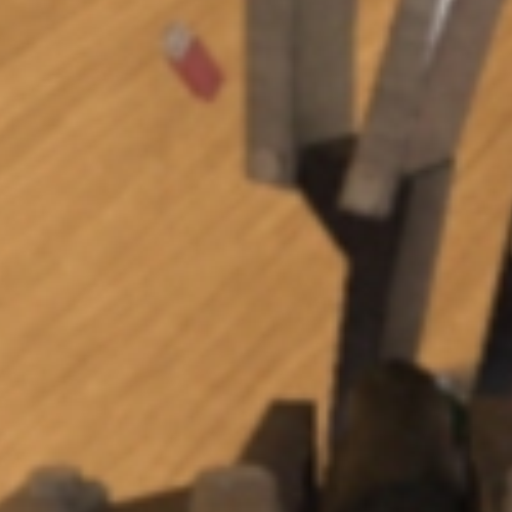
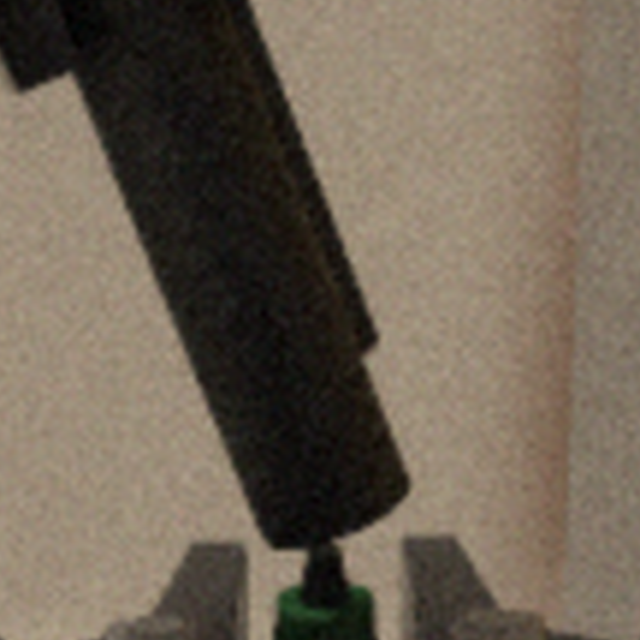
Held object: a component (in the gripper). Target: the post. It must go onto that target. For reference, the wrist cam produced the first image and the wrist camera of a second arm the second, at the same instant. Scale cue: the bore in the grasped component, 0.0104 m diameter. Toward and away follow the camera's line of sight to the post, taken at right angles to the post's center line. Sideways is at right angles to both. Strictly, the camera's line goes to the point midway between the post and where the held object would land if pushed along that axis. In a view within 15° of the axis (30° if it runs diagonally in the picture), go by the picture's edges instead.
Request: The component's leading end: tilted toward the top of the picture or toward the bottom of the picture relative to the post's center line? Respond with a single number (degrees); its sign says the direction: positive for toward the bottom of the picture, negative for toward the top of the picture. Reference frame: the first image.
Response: -13.8
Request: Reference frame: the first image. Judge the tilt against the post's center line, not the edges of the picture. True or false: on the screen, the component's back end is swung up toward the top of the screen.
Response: False
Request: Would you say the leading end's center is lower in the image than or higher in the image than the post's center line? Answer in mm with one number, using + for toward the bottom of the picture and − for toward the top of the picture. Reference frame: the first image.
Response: -3.9
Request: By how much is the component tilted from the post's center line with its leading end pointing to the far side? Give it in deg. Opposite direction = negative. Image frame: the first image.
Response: +14.7
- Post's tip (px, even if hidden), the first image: [409, 433]
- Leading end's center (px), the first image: [397, 407]
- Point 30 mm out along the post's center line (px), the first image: [332, 466]
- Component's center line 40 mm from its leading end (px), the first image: [400, 496]
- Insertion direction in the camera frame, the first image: [0.31, -0.03, 0.95]
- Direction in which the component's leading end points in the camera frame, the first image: [-0.02, -0.15, 0.99]
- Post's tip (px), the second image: [323, 548]
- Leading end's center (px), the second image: [338, 513]
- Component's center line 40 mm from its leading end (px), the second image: [160, 68]
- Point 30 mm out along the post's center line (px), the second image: [317, 210]
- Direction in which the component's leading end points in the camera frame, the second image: [0.36, 0.90, 0.25]
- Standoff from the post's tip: 4.8 mm
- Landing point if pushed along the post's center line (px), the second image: [338, 565]
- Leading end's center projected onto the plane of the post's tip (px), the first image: [408, 403]
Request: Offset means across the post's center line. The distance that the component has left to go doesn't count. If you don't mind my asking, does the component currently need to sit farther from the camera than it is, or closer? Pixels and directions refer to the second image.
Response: farther
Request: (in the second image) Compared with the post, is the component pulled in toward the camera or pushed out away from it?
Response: Pulled in
